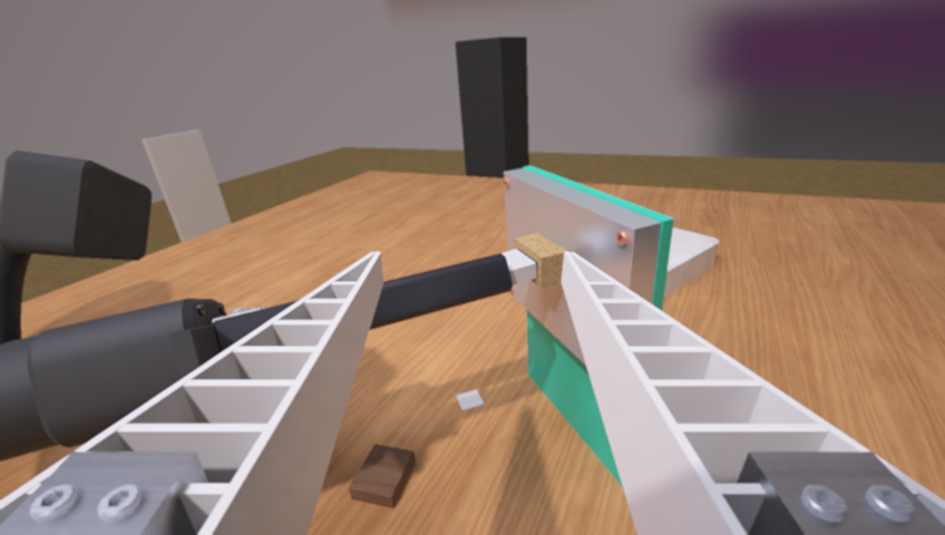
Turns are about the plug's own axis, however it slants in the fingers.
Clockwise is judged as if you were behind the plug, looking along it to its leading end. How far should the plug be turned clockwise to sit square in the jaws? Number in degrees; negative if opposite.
-27
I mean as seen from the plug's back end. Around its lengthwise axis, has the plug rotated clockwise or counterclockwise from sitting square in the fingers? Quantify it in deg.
Clockwise, 27°
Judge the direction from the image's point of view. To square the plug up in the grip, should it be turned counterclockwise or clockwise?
Counterclockwise
